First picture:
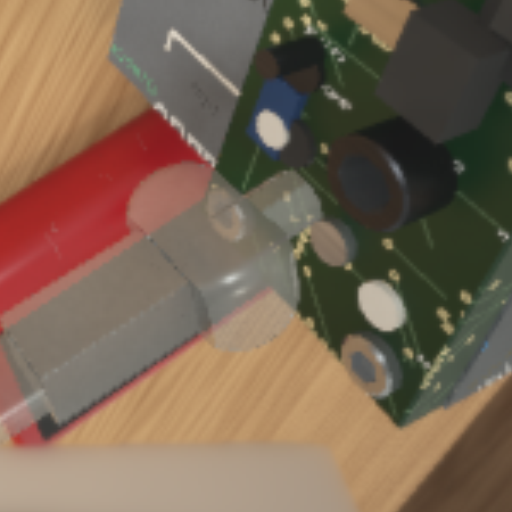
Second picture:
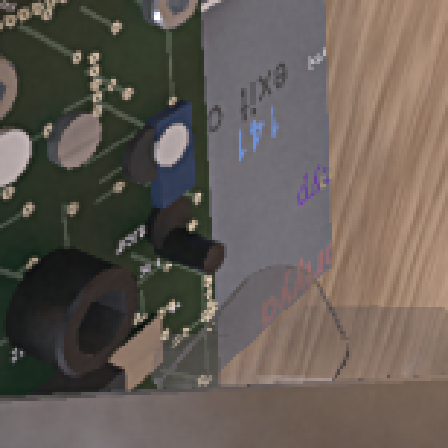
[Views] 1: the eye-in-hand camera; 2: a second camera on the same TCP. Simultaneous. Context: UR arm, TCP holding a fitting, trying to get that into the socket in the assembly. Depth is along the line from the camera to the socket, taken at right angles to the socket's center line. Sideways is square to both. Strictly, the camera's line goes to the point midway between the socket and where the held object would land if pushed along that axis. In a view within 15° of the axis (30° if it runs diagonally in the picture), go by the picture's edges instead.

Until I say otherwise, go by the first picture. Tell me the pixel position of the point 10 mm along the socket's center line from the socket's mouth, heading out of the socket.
[291, 213]
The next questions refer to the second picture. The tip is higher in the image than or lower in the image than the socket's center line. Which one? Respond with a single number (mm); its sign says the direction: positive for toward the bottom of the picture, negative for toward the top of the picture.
0.7
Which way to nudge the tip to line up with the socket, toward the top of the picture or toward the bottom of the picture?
Up
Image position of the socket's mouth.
[102, 322]
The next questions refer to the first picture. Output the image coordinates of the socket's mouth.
[363, 184]
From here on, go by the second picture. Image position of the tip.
[173, 363]
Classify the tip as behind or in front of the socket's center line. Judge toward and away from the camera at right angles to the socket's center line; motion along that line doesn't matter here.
Behind
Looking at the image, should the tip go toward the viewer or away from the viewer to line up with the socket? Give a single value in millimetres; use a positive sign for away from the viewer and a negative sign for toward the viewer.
-1.7
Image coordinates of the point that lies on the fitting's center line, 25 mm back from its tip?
[372, 373]
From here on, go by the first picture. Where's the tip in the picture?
[302, 193]
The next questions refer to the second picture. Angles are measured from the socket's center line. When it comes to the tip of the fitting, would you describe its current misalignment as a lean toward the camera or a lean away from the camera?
Away
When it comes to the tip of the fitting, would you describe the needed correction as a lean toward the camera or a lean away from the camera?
Toward
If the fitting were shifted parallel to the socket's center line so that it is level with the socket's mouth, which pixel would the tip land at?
[107, 334]
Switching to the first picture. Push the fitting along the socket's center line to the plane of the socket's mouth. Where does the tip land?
[364, 168]
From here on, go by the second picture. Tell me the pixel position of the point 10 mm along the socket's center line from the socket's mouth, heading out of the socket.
[178, 355]
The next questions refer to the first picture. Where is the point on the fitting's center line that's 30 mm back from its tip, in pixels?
[47, 357]
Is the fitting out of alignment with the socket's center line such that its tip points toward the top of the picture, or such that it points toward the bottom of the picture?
Up
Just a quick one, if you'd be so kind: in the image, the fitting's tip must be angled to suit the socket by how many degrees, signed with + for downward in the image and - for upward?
+9°
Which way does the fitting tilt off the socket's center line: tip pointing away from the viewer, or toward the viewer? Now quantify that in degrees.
Toward, 17°
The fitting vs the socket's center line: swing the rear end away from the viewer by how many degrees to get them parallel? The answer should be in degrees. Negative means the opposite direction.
-17
